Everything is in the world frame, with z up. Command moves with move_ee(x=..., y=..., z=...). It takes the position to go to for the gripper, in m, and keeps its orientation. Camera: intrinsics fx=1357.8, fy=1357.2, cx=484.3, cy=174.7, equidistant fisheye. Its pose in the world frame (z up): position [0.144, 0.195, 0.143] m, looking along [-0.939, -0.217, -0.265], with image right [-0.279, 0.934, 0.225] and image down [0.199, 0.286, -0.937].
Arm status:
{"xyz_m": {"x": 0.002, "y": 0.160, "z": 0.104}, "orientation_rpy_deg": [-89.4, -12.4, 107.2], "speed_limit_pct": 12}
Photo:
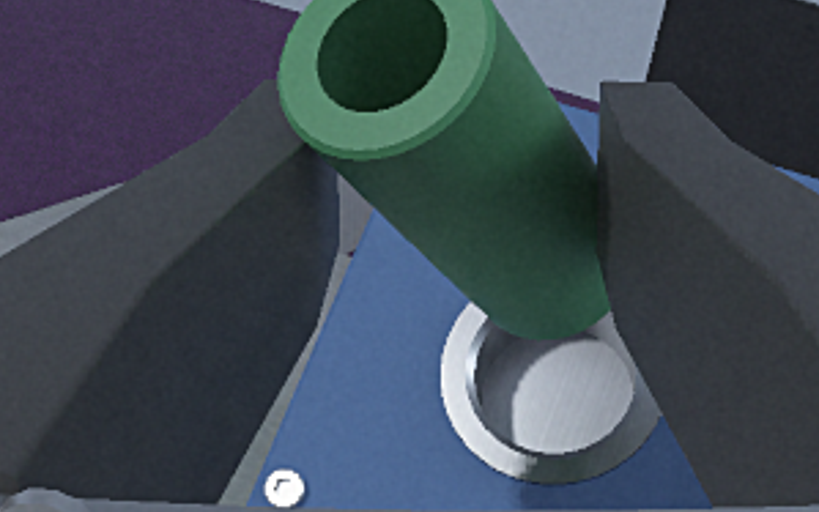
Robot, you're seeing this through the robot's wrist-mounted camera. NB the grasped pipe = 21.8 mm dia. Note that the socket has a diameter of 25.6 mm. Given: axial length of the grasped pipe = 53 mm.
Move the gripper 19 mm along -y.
move_ee(x=0.002, y=0.141, z=0.104)
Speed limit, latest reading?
12%
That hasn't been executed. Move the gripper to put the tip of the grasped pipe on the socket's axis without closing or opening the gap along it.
move_ee(x=0.003, y=0.159, z=0.103)
